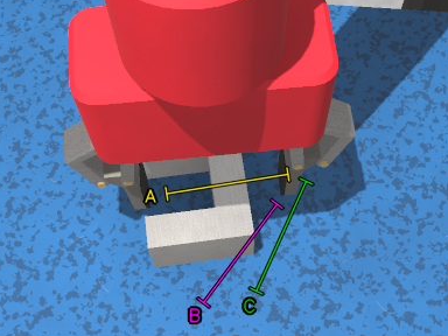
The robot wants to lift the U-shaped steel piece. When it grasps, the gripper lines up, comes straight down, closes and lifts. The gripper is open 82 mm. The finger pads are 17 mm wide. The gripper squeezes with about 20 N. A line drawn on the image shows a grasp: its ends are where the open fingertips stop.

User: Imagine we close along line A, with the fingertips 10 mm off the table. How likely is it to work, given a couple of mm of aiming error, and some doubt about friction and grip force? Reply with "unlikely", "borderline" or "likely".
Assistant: likely
